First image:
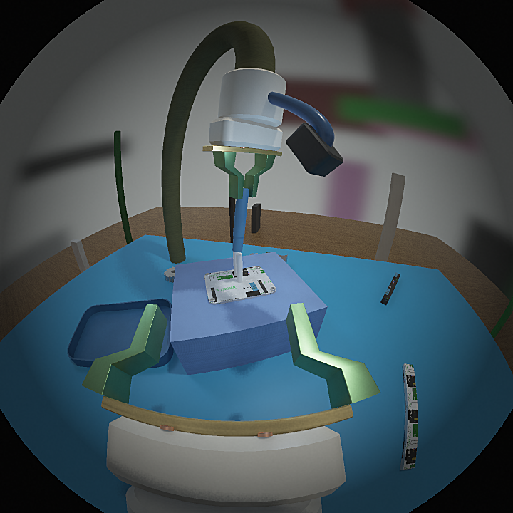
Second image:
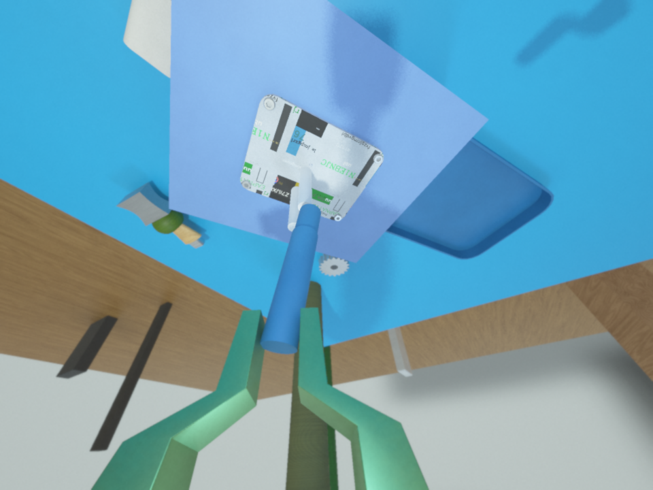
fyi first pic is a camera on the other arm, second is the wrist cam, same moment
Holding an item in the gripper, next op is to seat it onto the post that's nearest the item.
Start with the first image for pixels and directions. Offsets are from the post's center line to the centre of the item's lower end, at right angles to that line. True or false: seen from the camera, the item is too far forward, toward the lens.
True
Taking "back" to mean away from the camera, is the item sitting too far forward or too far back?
too far forward
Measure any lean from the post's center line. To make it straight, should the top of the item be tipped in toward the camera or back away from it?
It should be tipped 6 degrees in toward the camera.
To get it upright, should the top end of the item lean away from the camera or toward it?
toward
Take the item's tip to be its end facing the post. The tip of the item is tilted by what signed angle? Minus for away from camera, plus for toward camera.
+6°
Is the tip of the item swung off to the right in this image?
No.
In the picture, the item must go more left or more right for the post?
More right
